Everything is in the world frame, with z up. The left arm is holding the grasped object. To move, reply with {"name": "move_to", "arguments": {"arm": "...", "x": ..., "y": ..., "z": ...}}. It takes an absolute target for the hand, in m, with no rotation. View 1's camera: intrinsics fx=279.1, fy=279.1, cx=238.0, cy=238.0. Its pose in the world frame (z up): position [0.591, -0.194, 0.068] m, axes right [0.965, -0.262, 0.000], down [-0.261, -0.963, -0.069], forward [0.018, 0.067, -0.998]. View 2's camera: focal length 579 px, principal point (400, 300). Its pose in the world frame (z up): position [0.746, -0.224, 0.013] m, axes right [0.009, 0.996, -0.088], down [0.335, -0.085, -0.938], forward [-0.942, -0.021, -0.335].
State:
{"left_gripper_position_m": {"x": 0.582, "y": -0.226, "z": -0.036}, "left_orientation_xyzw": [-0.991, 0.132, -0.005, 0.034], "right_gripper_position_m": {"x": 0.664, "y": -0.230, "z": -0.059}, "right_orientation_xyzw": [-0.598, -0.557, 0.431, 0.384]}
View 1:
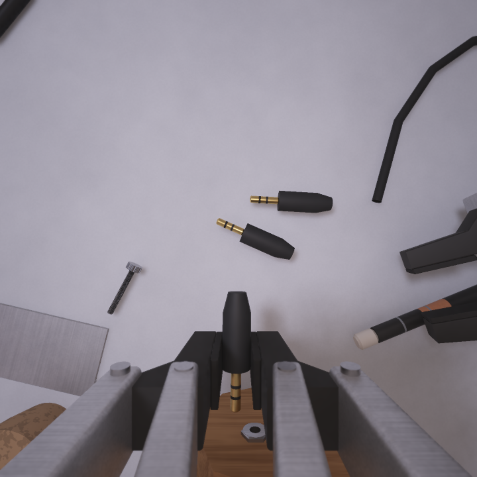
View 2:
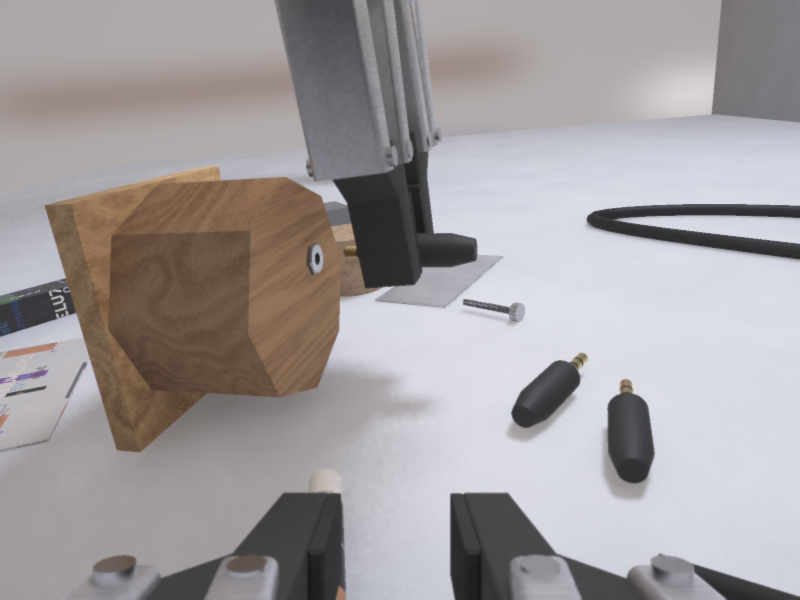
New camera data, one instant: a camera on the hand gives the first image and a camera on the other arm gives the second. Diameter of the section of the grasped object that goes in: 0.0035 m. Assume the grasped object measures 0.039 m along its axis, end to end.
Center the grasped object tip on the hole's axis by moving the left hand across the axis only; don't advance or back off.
{"name": "move_to", "arguments": {"arm": "left", "x": 0.588, "y": -0.228, "z": -0.036}}
